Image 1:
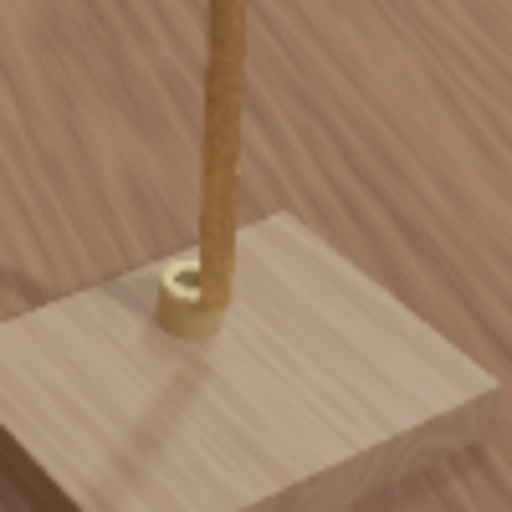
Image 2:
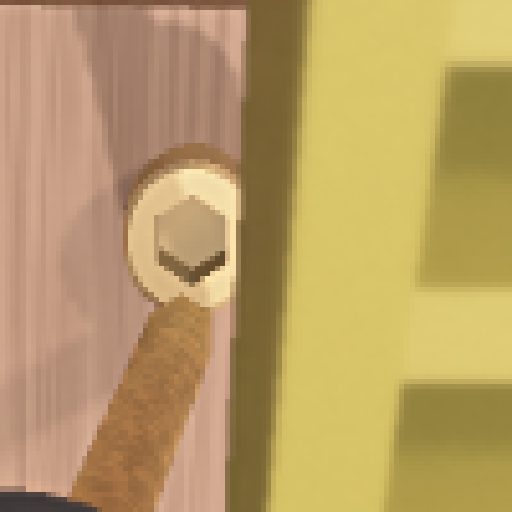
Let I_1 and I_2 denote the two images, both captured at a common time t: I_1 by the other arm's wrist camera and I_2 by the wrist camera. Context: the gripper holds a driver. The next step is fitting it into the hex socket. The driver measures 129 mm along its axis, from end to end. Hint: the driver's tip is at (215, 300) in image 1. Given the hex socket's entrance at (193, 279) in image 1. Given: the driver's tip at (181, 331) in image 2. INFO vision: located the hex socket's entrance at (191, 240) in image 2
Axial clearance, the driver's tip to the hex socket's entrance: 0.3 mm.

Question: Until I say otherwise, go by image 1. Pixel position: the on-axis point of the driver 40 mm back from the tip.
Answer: (226, 25)
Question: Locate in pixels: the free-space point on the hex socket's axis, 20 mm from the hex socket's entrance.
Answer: (207, 144)
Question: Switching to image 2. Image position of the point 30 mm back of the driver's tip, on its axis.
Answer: (133, 451)
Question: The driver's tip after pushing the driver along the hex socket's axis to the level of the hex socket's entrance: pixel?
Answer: (181, 330)
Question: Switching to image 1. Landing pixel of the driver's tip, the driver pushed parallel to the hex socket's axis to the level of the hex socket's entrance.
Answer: (215, 302)
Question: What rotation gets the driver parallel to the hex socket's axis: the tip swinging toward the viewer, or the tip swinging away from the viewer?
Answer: toward
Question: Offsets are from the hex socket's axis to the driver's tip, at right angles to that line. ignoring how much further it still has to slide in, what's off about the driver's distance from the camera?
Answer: it's too close
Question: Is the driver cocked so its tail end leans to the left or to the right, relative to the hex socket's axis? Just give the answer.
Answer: left
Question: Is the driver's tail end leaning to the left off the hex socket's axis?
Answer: yes
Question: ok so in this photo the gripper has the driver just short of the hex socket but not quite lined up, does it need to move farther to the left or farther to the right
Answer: farther to the left
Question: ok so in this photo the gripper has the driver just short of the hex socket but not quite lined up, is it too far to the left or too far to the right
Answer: too far to the right
